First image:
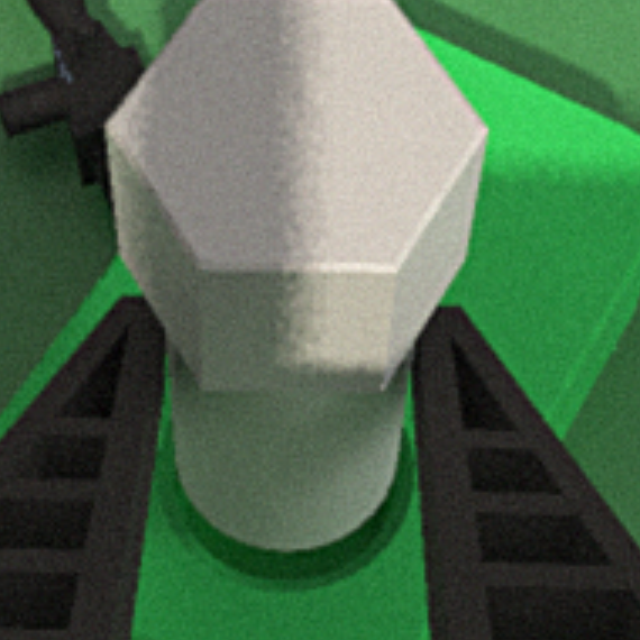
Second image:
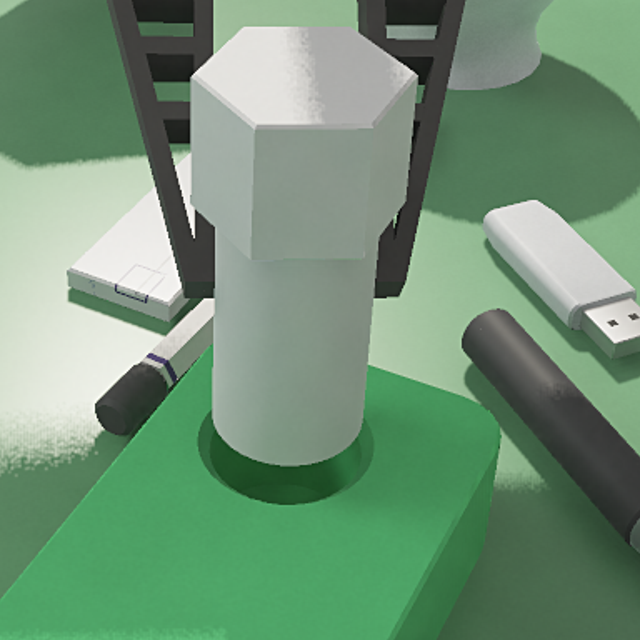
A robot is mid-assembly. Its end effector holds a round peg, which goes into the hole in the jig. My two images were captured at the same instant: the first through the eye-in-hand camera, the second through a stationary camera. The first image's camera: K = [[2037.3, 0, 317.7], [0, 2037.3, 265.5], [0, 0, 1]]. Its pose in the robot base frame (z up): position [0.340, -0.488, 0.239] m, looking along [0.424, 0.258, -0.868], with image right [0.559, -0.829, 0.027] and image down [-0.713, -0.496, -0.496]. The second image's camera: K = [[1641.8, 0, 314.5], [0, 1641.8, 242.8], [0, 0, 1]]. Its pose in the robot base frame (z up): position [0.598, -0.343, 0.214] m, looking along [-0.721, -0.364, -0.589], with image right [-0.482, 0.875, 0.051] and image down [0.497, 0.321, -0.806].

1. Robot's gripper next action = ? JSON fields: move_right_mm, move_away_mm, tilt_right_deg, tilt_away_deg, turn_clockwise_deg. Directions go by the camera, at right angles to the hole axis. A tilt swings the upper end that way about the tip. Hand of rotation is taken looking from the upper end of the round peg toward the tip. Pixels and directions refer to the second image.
{"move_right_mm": 0.0, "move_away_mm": 0.0, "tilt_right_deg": 0, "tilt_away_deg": 0, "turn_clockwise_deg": 0}
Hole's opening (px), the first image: (285, 469)
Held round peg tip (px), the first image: (286, 446)
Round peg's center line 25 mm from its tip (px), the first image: (289, 341)
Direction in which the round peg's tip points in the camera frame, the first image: [-0.03, 0.50, 0.87]
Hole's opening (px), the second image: (286, 441)
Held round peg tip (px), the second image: (287, 413)
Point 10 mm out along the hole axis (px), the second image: (288, 396)
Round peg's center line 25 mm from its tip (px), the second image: (293, 293)
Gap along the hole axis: 6.4 mm
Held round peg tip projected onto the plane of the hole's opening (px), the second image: (286, 441)
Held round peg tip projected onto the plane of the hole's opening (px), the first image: (285, 469)
